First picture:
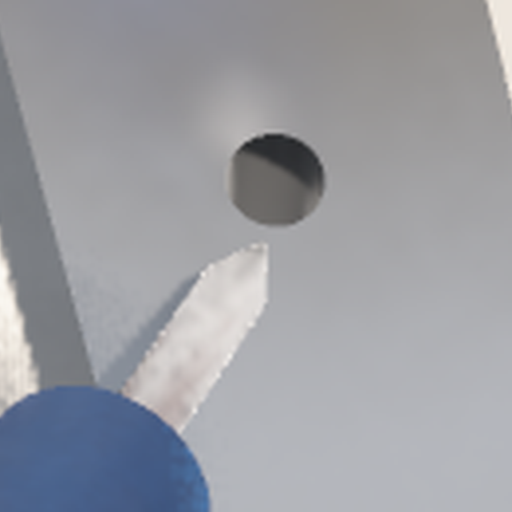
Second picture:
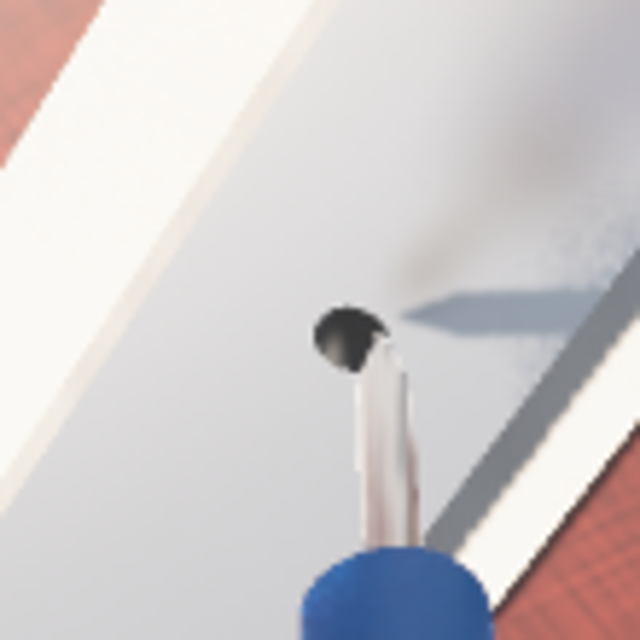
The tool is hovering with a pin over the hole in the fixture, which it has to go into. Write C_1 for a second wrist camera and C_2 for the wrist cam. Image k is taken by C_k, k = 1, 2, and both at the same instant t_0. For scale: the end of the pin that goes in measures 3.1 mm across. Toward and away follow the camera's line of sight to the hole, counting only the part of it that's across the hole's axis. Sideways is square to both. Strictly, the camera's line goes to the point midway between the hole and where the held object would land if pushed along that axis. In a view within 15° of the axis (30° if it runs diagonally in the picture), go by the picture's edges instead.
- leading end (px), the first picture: (263, 246)
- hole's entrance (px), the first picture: (275, 180)
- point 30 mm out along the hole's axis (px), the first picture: (223, 465)
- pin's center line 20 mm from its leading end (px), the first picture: (119, 458)
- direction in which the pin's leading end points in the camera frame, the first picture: [0.28, -0.33, 0.90]
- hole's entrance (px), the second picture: (351, 339)
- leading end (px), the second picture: (380, 336)
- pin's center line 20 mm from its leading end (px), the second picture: (393, 574)
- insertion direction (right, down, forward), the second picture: [0.06, -0.51, 0.86]
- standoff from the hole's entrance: 0.17 cm
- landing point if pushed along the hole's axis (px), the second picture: (386, 320)
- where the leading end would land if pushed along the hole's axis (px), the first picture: (266, 231)

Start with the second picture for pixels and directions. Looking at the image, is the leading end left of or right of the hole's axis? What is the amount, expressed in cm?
right, 0.15 cm

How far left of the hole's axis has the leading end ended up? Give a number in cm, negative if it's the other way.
-0.15

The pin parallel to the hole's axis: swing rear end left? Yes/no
yes

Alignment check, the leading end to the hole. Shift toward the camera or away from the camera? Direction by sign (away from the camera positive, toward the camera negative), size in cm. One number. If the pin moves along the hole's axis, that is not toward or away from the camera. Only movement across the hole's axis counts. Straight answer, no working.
0.21

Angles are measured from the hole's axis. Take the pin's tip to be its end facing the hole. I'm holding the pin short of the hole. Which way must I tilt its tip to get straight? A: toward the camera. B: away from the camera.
B

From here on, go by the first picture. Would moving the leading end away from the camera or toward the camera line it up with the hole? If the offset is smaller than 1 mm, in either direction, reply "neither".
toward

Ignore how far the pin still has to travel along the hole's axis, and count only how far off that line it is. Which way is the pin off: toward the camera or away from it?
Away from the camera, 2.6 mm.
